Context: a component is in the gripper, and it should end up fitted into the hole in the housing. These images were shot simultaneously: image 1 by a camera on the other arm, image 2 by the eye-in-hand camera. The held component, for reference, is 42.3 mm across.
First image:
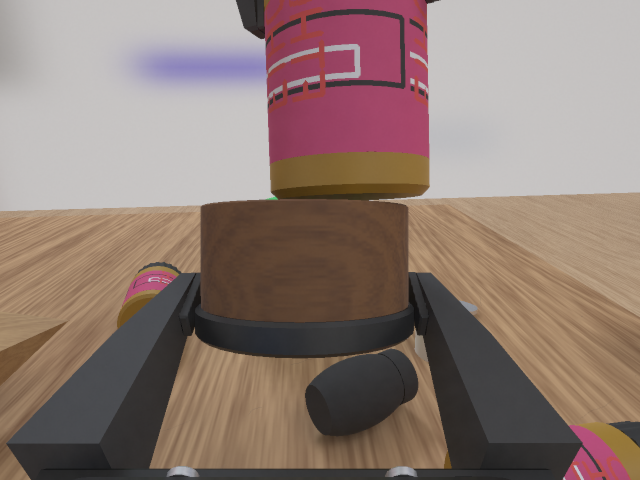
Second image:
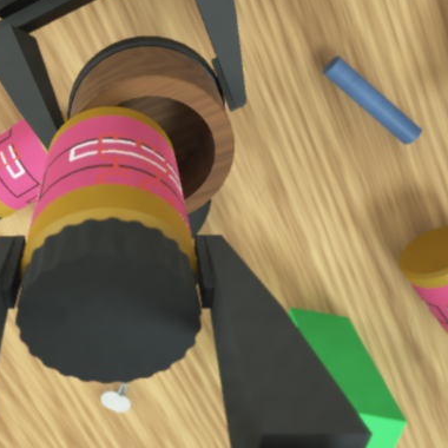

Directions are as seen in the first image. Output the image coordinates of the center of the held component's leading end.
(349, 197)

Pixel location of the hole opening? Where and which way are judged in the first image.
(305, 207)

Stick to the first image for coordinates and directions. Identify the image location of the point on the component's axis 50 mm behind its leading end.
(344, 8)

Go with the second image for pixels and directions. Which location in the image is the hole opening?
(149, 157)

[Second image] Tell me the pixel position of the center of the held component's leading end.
(111, 163)

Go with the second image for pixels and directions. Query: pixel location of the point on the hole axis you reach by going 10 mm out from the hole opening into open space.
(150, 173)

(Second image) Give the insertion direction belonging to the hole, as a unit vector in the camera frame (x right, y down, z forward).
[0.00, -0.60, 0.80]

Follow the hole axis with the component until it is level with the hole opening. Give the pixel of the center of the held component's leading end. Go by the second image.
(111, 160)

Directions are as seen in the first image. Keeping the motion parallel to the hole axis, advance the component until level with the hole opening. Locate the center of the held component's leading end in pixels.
(349, 206)

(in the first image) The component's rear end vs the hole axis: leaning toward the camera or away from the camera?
toward

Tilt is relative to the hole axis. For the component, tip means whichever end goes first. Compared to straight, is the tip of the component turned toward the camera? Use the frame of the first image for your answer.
No

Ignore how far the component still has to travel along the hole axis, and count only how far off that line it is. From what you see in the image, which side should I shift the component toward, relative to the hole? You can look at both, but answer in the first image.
The left

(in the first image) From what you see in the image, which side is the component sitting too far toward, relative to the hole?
The right

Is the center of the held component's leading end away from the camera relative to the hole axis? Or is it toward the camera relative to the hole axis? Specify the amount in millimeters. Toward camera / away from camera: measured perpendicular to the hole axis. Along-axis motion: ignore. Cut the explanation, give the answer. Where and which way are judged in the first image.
toward, 4.3 mm

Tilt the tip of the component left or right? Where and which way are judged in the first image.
Left

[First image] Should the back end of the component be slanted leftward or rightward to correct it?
It should be slanted rightward.
